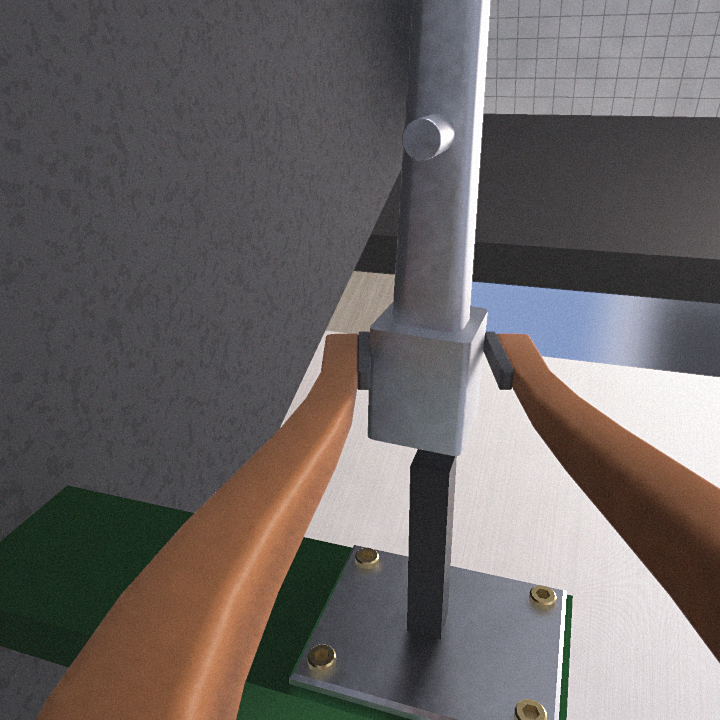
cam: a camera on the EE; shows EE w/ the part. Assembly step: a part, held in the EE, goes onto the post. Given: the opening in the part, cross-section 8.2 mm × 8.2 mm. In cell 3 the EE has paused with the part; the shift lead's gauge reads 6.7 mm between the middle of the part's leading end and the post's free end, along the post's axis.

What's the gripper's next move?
Shift the part 2.2 mm right and 1.7 mm to the near side. Then slide it straight on.
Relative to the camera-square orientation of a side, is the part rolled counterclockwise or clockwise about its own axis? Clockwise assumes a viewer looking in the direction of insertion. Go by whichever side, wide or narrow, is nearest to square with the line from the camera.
clockwise
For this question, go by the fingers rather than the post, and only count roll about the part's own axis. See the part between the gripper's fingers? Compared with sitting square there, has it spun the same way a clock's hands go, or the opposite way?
It has spun the same way as a clock's hands, by 19°.
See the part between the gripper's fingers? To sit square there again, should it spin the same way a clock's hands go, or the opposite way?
It should spin the opposite way to a clock's hands, by 19°.
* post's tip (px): [434, 458]
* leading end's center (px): [424, 425]
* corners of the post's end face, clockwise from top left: [419, 444], [457, 451], [449, 473], [410, 466]
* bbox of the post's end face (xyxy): [410, 444, 457, 473]
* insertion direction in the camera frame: [0.01, 0.90, 0.44]
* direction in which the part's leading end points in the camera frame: [-0.02, 0.91, 0.42]
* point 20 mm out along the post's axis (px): [437, 369]
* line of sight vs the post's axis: 55°
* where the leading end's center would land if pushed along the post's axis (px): [423, 453]
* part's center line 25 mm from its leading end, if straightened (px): [427, 308]
